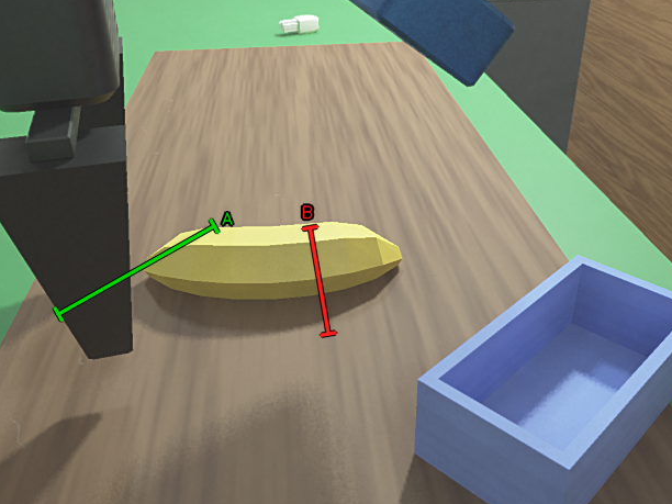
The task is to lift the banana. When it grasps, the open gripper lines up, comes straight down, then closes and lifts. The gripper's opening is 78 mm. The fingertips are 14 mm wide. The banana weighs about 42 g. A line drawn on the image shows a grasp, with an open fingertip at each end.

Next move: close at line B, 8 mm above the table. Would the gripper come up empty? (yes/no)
no
